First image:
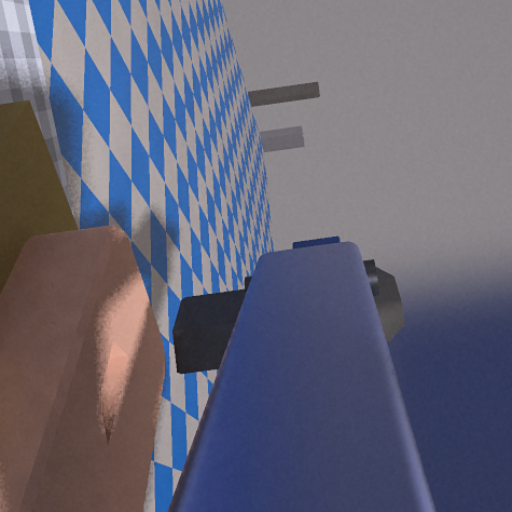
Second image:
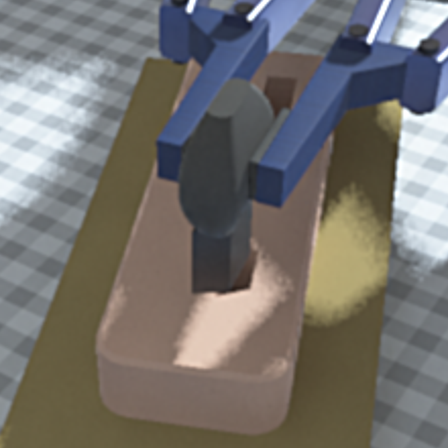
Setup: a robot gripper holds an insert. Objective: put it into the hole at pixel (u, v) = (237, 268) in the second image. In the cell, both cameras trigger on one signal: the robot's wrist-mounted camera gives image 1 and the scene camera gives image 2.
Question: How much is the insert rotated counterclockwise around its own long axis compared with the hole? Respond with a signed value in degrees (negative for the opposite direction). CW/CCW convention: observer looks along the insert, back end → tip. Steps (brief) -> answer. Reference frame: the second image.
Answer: Across its tip, its midline runs from (209, 266) to (238, 274)
Matched to the hole, that would run from (208, 268) to (239, 272)
So it's rolled about 12° clockwise
Answer: -12
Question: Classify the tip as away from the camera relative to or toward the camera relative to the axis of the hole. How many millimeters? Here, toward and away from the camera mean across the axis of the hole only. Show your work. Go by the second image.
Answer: The second image: tip at (224, 270), hole at (237, 268)
The first image: tip at (180, 329), hole at (112, 383)
Let g be the gap along the axis, d the offset away from the second image's camera, and s the offset to the right in the second image
s ≈ -3.0 mm
In the second image it looks -0.5 mm out along the axis: 0.75 g + 0.66 d + 0.01 s = -0.5
In the first image it looks 13.4 mm out along the axis: 0.95 g - 0.19 d - 0.25 s = 13.4
Solving: g = 10.7 mm, d = -12.9 mm
Answer: Toward, 12.9 mm
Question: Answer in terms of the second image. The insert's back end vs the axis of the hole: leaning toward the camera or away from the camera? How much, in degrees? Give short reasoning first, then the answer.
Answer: Tip at (224, 270)
30 mm back along its center line: (227, 154)
If it were straight, that would be at (227, 154)
The difference has a component of 0.0 px away from the camera
At about 3.07 px/mm, that's 0.0 / 3.07 = 0.0 mm
Its back end leans asin(0.0 / 30) = 0° that way
Answer: 0°
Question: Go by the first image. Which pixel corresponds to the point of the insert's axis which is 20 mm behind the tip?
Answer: (282, 315)
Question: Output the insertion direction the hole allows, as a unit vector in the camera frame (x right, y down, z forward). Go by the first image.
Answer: [-0.99, 0.14, 0.02]
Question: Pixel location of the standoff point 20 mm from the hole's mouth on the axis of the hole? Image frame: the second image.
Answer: (240, 198)
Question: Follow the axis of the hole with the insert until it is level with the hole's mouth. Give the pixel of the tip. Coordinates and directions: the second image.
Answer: (223, 306)
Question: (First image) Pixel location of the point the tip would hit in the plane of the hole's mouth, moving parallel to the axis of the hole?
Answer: (126, 336)
